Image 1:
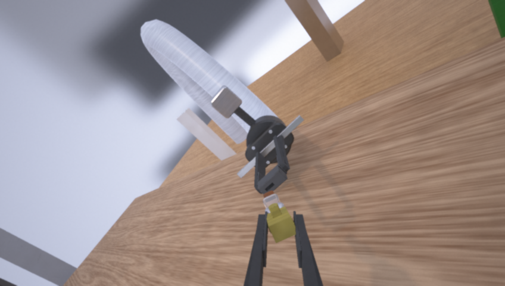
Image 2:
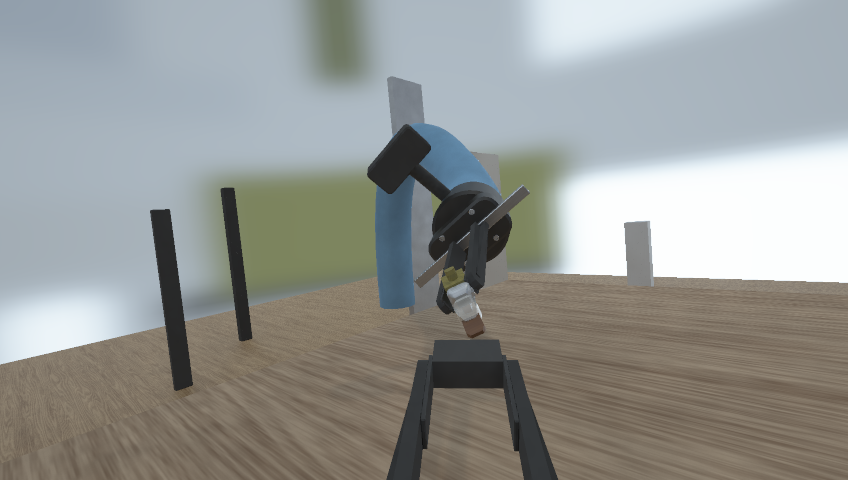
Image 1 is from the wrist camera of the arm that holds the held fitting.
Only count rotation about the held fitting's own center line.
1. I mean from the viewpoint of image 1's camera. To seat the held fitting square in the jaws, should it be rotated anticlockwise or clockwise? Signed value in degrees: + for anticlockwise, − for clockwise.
-21
